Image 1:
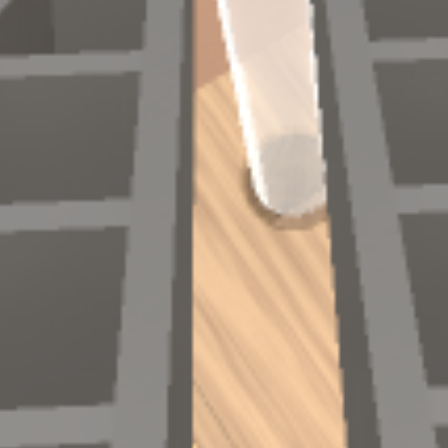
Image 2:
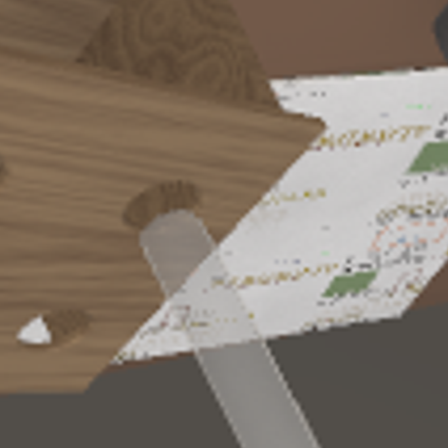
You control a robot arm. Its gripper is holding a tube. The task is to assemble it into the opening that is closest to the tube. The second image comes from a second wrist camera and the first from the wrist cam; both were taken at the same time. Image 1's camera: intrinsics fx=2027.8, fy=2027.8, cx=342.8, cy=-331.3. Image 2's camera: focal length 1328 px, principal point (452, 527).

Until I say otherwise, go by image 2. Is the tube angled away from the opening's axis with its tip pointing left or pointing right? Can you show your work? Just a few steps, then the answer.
Tip at (169, 228)
30 mm back along its center line: (270, 427)
If it were straight, that would be at (261, 432)
The difference has a component of 10.4 px right
At about 8.4 px/mm, that's 10.4 / 8.4 = 1.2 mm
Its tail end leans asin(1.2 / 30) = 2° that way, so its tip points left
Final answer: Left
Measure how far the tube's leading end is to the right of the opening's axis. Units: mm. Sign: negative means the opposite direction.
-0.3
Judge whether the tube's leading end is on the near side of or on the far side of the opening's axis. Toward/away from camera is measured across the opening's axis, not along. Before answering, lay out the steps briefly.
Image 2: tip at (169, 228), opening at (162, 208)
Image 1: tip at (294, 179), opening at (294, 178)
Let g be the gap along the axis, d the offset away from image 2's camera, and s the offset to the right in image 2
s ≈ -0.3 mm
In image 2 it looks 2.6 mm out along the axis: 0.85 g + 0.52 d = 2.6
In image 1 it looks -0.1 mm out along the axis: 0.35 g + 0.92 d + 0.19 s = -0.1
Solving: g = 4.0 mm, d = -1.6 mm
Final answer: Near side
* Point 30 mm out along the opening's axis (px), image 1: (289, 56)
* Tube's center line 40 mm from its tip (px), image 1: (268, 5)
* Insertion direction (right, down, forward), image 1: [-0.01, 0.57, 0.82]
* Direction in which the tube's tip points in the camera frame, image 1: [0.03, 0.57, 0.82]
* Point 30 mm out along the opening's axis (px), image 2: (252, 407)
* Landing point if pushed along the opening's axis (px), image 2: (157, 203)
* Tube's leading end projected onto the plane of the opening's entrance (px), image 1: (294, 193)
